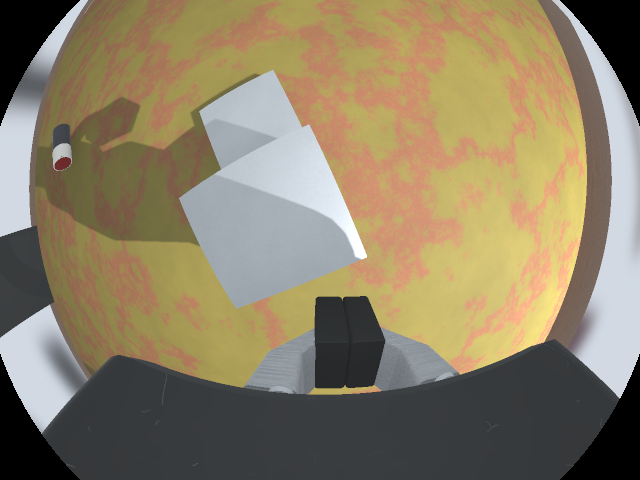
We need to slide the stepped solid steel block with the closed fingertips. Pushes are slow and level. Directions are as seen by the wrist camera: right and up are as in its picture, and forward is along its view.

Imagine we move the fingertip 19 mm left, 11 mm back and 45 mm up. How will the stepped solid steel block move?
It slides, and turns counterclockwise by about 5° (seen from above).

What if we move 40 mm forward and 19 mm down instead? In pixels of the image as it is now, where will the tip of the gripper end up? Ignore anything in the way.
[334, 324]

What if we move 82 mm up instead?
[340, 140]

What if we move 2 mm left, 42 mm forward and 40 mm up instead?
[331, 233]
